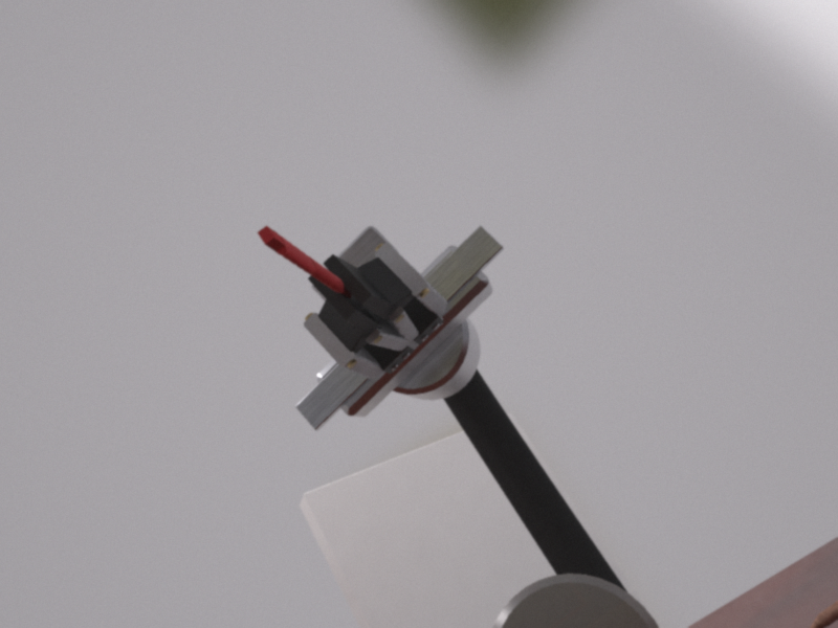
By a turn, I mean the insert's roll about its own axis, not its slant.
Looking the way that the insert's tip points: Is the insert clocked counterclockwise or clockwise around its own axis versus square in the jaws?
Counterclockwise
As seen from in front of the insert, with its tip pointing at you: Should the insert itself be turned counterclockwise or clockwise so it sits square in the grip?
Counterclockwise
